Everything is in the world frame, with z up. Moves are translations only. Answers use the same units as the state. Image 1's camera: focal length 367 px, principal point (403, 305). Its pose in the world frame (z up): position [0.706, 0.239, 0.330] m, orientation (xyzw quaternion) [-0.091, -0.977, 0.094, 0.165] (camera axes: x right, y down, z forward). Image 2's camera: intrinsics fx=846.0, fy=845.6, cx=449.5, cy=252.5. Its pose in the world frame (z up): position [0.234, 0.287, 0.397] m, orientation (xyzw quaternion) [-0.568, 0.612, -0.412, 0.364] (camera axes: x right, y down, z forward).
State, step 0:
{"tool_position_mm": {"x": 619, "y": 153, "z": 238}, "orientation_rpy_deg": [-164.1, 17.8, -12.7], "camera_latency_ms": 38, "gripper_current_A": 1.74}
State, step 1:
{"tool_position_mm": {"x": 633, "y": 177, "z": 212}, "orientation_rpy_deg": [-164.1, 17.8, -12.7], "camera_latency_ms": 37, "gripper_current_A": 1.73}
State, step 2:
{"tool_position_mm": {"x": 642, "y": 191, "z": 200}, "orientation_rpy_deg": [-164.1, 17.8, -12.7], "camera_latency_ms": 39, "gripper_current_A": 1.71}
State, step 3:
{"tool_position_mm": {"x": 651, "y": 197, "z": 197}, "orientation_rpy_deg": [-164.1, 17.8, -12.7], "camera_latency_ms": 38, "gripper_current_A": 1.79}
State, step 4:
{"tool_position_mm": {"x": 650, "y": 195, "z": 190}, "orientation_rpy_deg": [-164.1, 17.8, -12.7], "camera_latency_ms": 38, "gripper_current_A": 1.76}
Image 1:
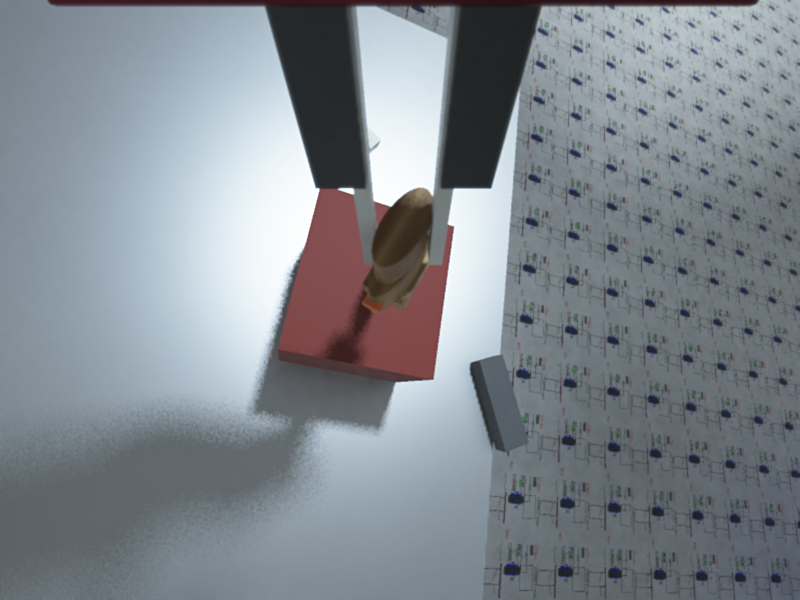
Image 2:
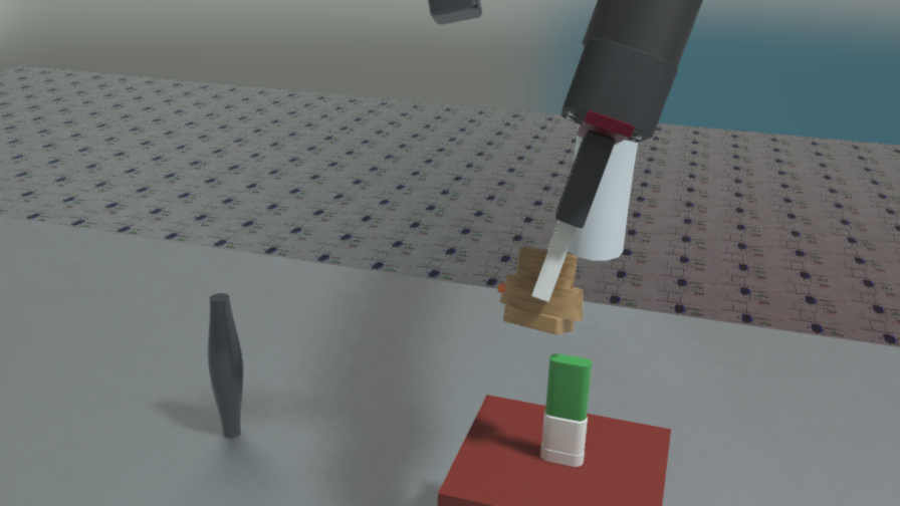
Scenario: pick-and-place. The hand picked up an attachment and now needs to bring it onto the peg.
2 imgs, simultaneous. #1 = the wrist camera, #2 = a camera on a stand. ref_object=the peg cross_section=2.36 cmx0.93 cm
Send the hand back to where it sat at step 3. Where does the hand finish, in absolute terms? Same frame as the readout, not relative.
{"x": 651, "y": 197, "z": 197}
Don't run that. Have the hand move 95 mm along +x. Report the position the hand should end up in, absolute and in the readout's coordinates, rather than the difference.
{"x": 745, "y": 195, "z": 190}
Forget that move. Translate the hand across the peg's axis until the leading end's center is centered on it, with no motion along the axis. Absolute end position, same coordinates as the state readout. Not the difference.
{"x": 638, "y": 178, "z": 190}
